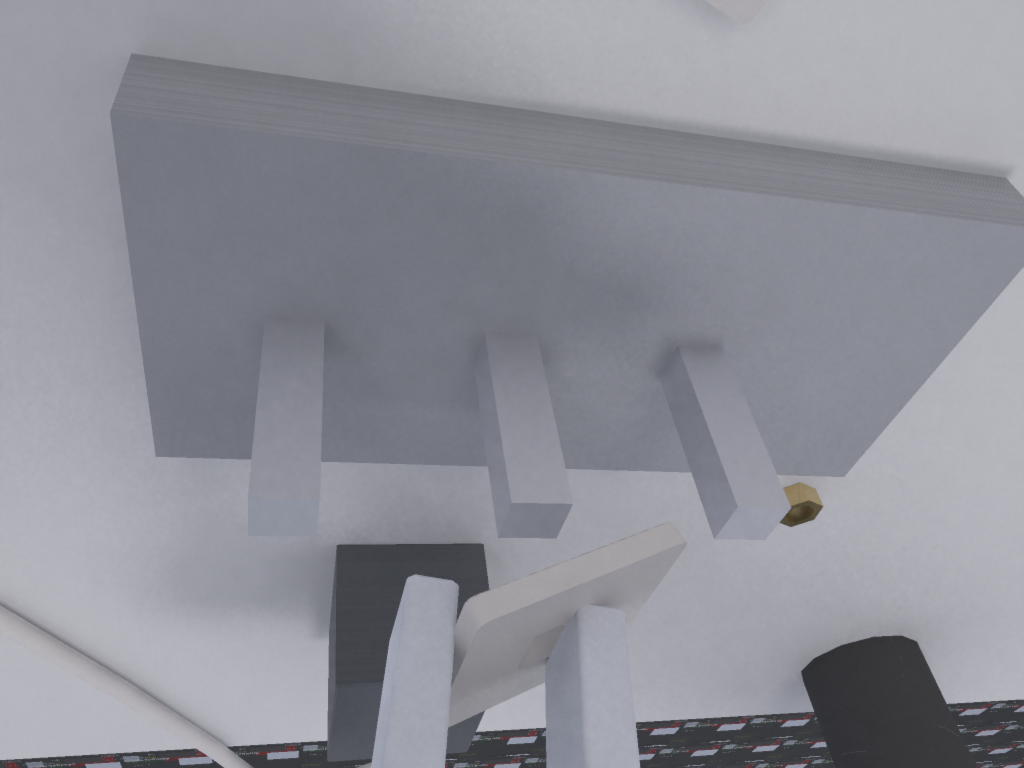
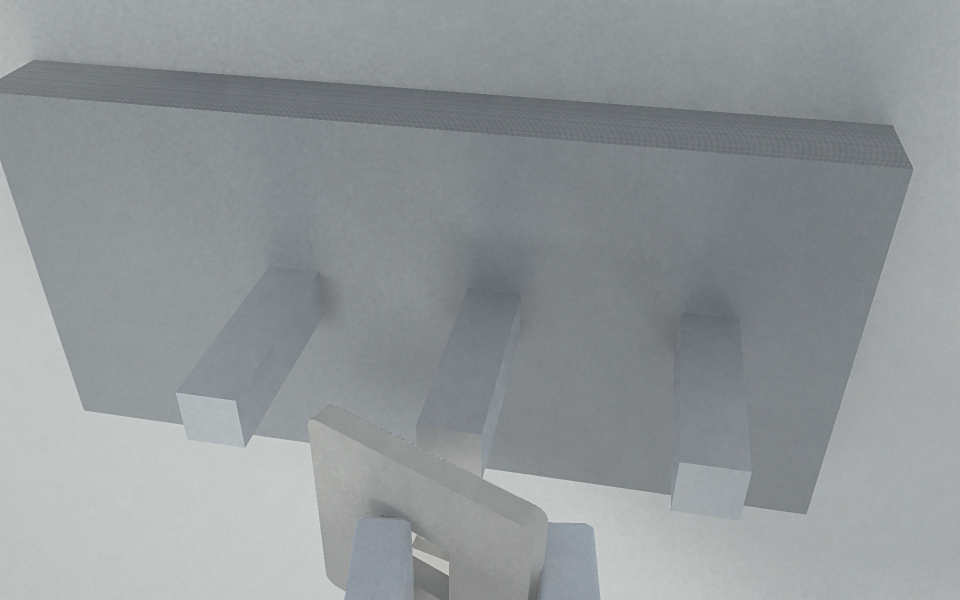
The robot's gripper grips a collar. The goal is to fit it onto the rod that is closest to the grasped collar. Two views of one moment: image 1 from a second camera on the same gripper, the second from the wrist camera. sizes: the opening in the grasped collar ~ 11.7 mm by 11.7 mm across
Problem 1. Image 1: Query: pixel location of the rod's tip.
(534, 521)

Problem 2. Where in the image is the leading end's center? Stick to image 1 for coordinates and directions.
(543, 618)

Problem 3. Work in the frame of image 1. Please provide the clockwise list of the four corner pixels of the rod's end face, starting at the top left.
(511, 502), (573, 503), (556, 538), (497, 537)

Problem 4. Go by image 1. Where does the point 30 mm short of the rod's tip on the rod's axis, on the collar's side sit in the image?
(565, 695)

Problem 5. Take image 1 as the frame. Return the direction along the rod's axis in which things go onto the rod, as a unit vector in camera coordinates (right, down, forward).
[-0.13, -0.74, 0.66]

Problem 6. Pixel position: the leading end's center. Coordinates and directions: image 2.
(431, 540)

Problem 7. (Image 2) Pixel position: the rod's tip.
(449, 454)

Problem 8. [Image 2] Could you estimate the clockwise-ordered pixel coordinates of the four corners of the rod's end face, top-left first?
(415, 425), (481, 434), (481, 482), (418, 473)

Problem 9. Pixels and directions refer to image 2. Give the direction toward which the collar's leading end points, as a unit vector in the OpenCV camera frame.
[0.54, -0.48, 0.69]

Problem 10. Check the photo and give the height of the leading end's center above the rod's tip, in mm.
17.7 mm

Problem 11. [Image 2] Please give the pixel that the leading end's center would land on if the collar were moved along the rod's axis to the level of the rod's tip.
(457, 455)

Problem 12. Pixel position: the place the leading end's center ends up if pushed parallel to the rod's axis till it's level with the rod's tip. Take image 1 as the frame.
(526, 521)

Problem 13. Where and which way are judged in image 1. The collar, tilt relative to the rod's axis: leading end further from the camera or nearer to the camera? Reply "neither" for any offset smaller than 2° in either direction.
nearer

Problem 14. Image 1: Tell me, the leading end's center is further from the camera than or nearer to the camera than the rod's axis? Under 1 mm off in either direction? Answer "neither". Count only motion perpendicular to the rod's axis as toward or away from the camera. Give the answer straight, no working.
neither

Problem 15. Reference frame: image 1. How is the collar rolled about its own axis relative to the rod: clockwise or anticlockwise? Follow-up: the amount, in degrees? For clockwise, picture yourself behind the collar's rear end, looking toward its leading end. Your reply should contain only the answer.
clockwise, 2°

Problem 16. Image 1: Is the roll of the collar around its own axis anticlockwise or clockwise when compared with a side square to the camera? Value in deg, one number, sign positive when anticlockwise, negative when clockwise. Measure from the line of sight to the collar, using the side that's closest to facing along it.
-28

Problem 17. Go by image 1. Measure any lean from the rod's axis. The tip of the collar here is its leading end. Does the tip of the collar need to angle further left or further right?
Further right

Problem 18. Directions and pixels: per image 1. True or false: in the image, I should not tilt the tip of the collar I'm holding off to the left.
True
